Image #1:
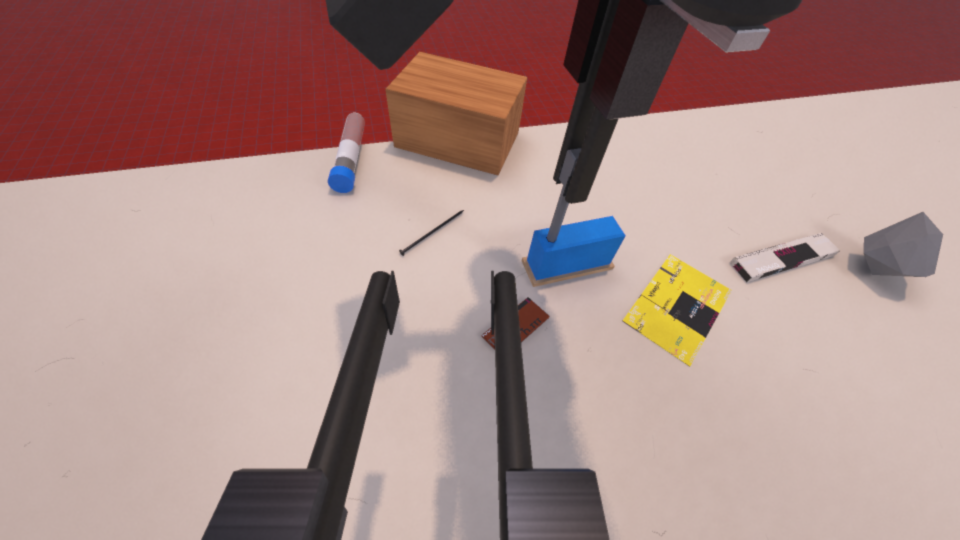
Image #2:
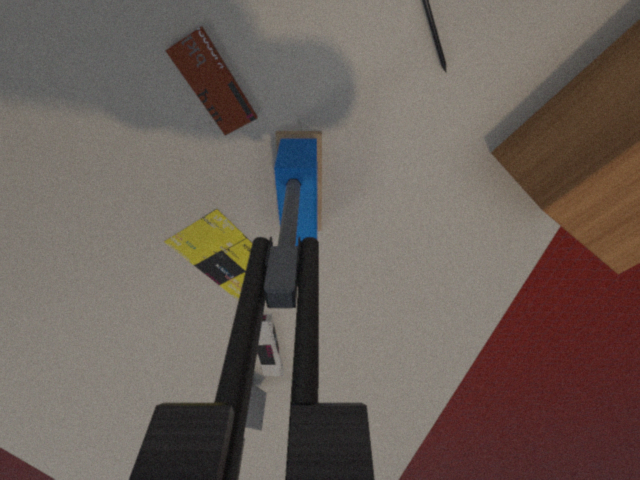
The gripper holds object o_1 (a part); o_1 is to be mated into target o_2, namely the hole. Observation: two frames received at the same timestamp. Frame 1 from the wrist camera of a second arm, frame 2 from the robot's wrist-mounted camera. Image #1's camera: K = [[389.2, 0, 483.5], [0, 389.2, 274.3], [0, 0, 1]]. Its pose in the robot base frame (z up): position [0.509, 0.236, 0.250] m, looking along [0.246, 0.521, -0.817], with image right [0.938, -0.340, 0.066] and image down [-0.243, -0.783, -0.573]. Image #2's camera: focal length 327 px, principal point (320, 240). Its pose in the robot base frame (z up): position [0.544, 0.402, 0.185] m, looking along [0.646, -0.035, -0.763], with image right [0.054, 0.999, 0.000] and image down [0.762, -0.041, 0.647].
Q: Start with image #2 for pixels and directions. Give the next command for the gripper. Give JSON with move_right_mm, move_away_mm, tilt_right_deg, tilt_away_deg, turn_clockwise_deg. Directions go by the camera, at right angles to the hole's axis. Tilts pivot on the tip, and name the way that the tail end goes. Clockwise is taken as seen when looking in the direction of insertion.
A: {"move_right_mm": 0.0, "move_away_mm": -0.1, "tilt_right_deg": 0, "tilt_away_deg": 0, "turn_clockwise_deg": 0}
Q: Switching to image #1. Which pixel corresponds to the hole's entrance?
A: (551, 238)
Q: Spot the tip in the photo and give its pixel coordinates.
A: (551, 238)
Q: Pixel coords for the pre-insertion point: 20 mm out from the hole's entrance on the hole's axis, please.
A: (557, 219)
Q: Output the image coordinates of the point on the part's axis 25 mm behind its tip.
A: (559, 214)
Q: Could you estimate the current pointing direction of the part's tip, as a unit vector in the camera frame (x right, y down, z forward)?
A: [-0.07, 0.57, 0.82]
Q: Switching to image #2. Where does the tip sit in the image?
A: (293, 185)
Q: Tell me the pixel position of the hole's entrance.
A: (293, 184)
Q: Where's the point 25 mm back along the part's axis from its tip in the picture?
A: (290, 214)
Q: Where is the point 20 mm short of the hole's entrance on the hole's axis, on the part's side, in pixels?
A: (291, 207)
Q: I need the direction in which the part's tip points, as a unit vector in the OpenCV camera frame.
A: [0.00, -0.65, 0.76]
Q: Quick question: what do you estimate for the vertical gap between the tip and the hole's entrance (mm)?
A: 0.2 mm
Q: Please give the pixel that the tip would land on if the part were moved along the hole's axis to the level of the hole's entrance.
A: (293, 184)
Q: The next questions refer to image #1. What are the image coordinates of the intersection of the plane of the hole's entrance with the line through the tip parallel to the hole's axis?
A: (551, 238)
